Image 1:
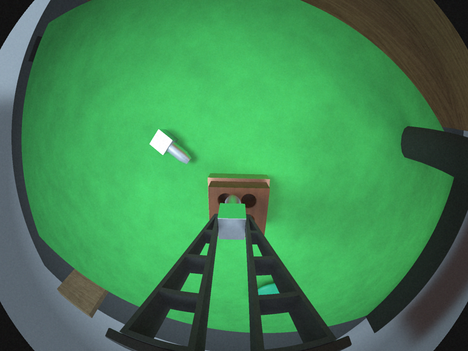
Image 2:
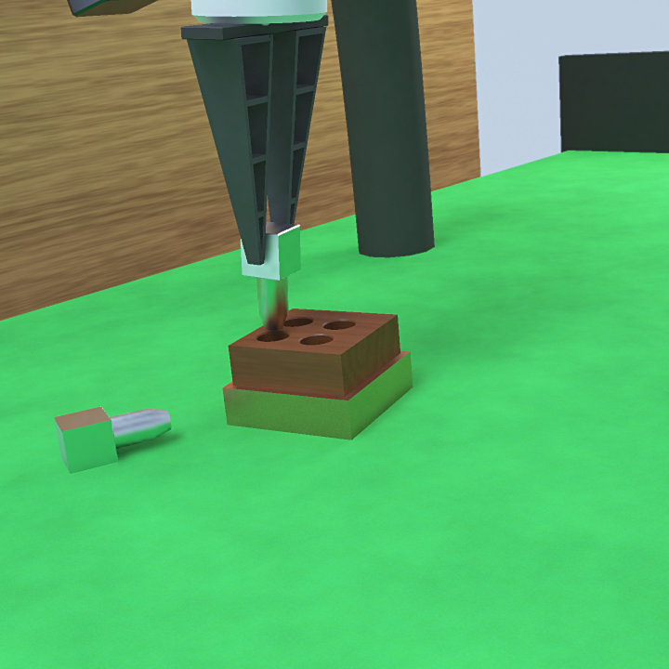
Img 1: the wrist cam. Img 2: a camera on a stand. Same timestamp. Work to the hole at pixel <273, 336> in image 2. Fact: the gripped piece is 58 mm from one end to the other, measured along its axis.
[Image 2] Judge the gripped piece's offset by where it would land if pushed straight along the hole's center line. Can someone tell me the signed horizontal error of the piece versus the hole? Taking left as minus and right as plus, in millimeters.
+1.0 mm
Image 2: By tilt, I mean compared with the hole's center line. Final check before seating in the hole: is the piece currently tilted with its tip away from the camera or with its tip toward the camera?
It is tilted with its tip 3° away from the camera.
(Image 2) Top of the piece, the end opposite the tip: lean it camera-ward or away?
Away
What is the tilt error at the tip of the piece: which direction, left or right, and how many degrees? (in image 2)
Left, 4°
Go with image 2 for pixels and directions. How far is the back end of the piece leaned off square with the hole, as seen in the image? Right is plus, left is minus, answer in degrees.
4°
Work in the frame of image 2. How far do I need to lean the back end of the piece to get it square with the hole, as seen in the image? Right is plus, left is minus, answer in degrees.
-4°
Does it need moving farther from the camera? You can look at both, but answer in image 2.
No.
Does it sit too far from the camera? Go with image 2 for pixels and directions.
Yes.
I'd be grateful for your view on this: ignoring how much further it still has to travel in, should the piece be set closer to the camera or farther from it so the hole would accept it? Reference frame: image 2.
closer
